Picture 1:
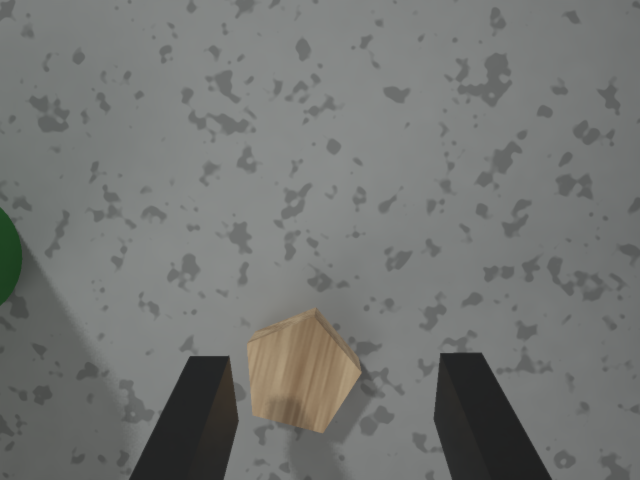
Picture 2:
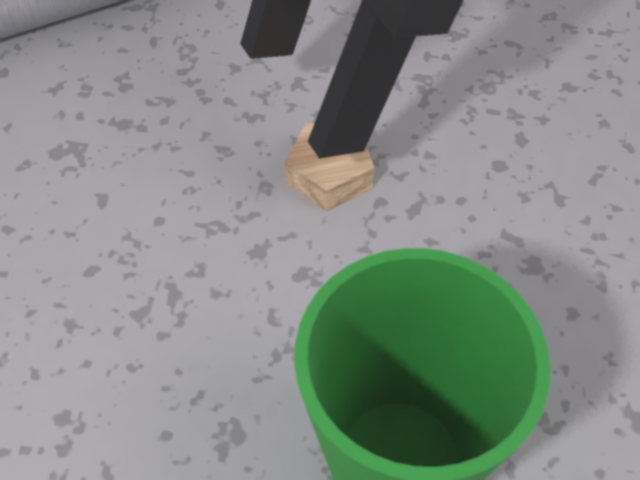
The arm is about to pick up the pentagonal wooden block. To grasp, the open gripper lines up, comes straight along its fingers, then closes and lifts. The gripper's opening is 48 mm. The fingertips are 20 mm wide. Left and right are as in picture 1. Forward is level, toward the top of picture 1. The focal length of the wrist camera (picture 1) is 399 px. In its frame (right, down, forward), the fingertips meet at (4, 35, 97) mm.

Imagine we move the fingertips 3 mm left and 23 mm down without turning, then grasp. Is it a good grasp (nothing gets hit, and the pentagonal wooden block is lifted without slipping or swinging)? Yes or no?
No

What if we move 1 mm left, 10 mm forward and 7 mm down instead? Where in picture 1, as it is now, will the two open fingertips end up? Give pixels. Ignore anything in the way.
(237, 334) and (424, 331)

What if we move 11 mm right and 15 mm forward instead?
(282, 325) and (483, 322)

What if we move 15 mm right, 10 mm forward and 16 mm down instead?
(300, 326) and (472, 324)

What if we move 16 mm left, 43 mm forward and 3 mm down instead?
(174, 209) and (368, 204)

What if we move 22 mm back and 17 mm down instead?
(250, 435) and (418, 434)
